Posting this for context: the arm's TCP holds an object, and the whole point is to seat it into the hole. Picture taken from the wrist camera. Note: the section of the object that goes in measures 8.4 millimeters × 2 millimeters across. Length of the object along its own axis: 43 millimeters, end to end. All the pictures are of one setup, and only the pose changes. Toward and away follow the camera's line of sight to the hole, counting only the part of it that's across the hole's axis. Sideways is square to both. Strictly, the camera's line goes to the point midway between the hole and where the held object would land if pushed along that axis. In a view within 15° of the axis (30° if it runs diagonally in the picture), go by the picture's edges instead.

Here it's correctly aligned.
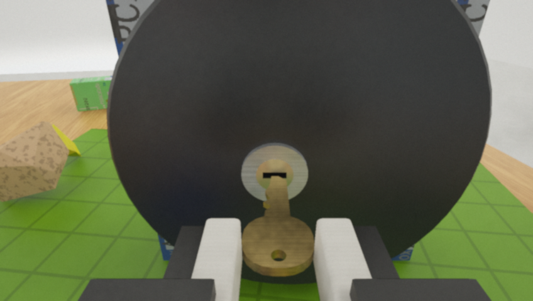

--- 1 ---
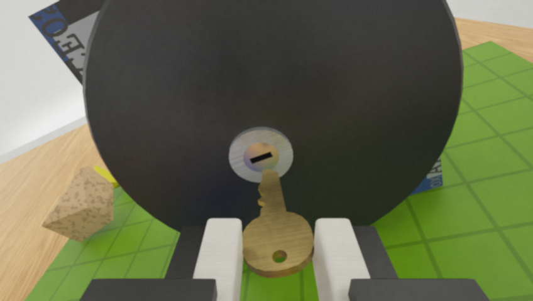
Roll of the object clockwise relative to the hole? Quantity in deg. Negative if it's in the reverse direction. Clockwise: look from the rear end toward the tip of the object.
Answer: +13
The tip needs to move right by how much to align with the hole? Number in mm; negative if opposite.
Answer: -2
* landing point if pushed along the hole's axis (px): [265, 156]

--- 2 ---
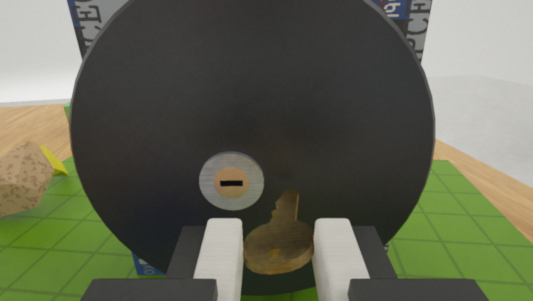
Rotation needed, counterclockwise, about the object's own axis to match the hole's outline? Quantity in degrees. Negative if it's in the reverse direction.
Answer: -12
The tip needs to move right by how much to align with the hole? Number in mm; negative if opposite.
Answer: -22
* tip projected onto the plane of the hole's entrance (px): [287, 185]

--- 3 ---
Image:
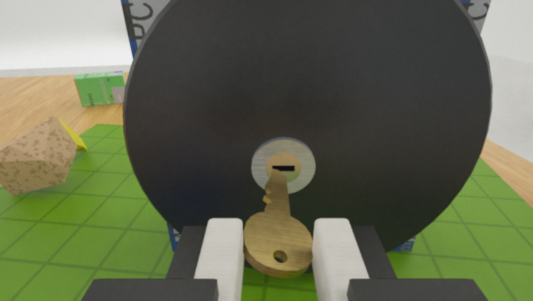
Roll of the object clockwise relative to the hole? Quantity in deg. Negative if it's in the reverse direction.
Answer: +15
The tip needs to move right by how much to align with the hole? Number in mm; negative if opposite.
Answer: +4
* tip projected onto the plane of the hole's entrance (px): [273, 161]

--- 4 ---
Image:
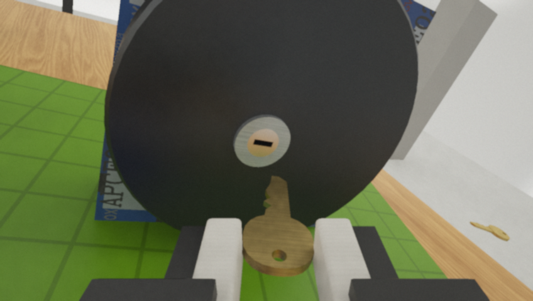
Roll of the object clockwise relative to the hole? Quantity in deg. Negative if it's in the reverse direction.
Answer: -12
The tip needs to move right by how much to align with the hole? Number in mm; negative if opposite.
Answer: +3
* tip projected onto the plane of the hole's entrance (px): [257, 145]

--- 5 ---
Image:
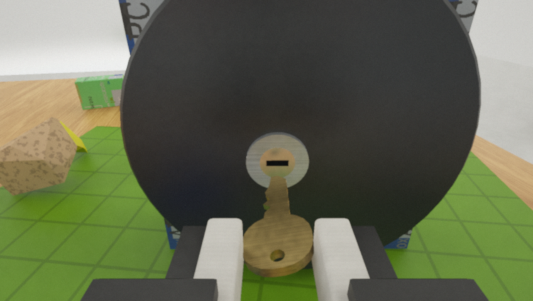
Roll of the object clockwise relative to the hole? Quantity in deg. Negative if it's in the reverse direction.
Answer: -12
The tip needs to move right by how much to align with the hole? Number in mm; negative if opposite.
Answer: +1
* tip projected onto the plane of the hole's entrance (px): [274, 164]

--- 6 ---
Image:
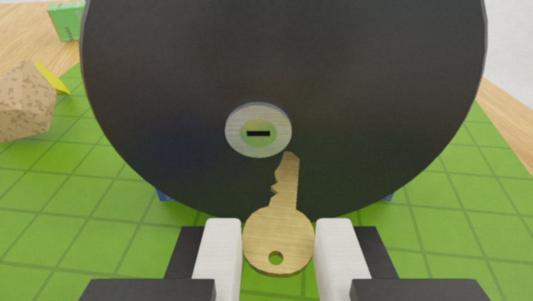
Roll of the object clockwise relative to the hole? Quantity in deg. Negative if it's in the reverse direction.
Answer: 0
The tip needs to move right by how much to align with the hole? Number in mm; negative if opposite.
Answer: -11
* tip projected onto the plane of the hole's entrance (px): [286, 132]

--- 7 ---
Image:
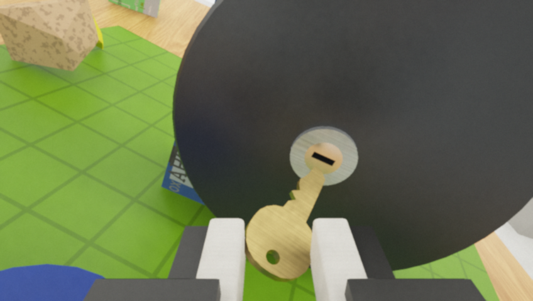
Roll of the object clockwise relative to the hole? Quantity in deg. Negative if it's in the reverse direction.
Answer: +3
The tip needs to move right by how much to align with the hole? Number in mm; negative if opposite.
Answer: +2
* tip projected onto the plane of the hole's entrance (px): [316, 155]
